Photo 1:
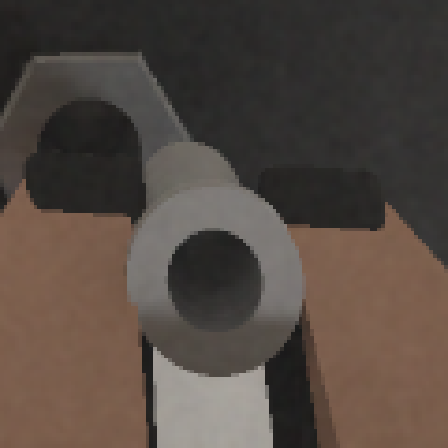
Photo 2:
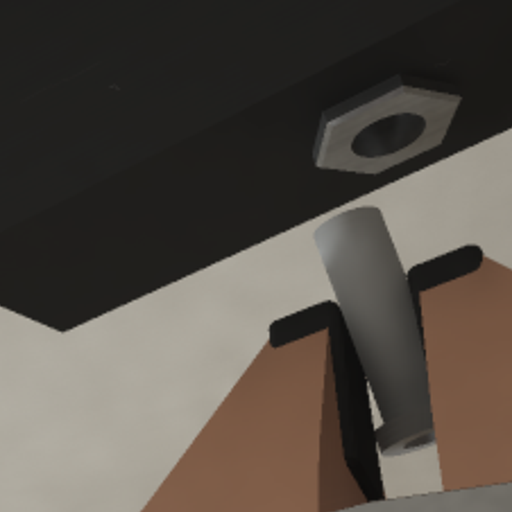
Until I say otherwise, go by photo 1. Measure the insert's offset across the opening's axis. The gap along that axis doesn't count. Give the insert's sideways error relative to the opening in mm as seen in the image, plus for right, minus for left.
+6.0 mm
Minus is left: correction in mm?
-6.0 mm
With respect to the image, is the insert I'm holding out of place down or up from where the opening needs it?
down
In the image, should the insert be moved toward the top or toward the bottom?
Top
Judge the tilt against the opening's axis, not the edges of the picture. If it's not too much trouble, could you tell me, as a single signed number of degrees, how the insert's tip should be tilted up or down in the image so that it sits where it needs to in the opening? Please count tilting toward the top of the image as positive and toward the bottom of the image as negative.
+4.5°
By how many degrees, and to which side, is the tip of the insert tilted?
2.0° to the right
